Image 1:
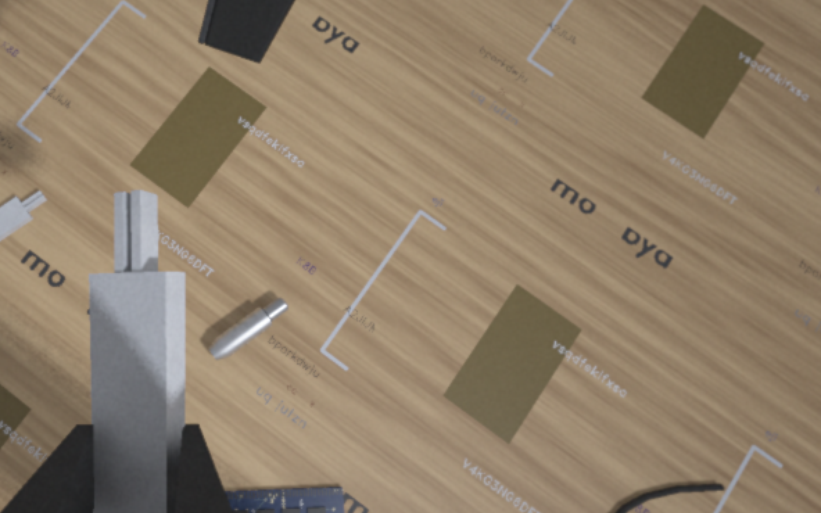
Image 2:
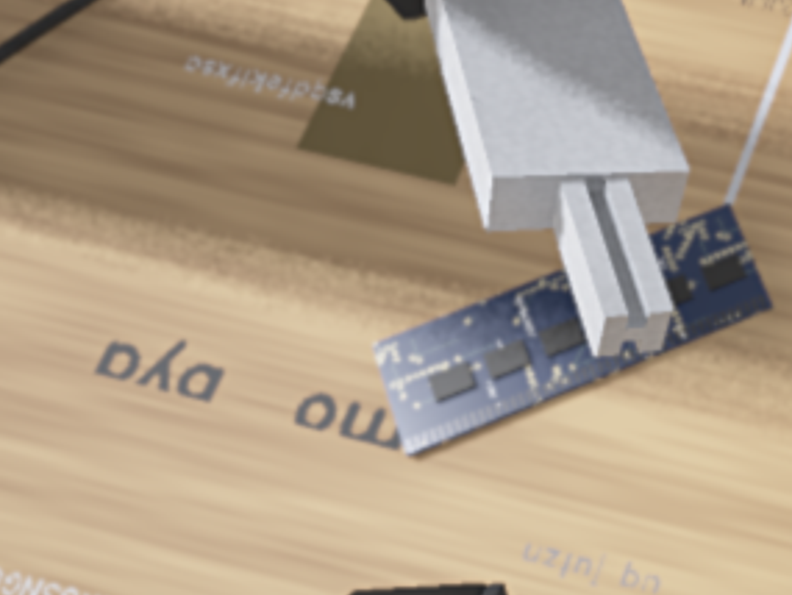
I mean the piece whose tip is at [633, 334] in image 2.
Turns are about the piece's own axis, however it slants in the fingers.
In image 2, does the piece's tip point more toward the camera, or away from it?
Toward
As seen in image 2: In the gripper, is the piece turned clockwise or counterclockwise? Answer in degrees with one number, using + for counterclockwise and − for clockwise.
-26
